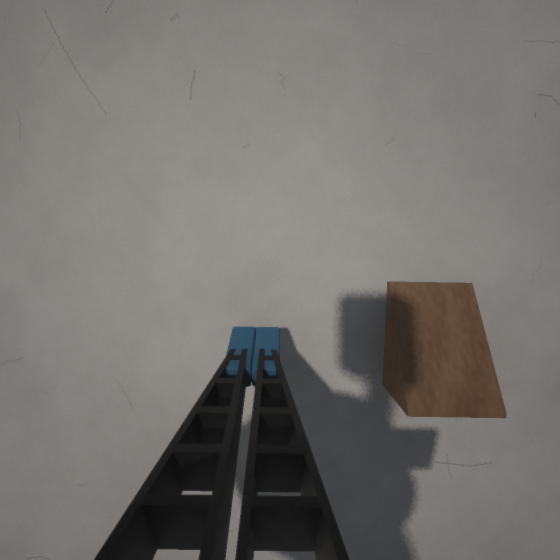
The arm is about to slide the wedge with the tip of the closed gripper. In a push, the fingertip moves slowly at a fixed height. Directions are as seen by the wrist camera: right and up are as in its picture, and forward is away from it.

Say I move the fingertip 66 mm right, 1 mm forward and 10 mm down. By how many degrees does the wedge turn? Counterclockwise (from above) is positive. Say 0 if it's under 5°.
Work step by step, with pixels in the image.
The push goes from (256, 334) to (403, 355).
In the image, it goes mostly right.
The center of mass is at (434, 355). Projected to the push's height, it's at (439, 358).
The push's line passes through the center of mass.
Pushing right, through the center of mass, slides it with almost no turn.
Answer: 0

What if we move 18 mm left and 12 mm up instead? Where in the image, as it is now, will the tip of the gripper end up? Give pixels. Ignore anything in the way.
(216, 308)
